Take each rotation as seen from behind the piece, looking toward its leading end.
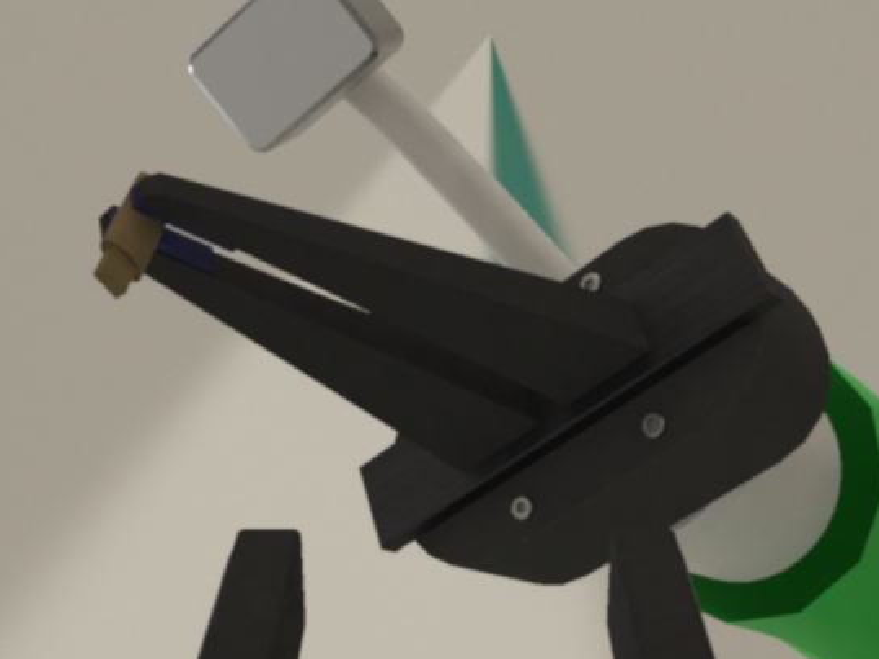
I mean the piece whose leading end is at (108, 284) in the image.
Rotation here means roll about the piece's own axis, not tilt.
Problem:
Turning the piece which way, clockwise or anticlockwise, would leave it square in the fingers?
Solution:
Clockwise
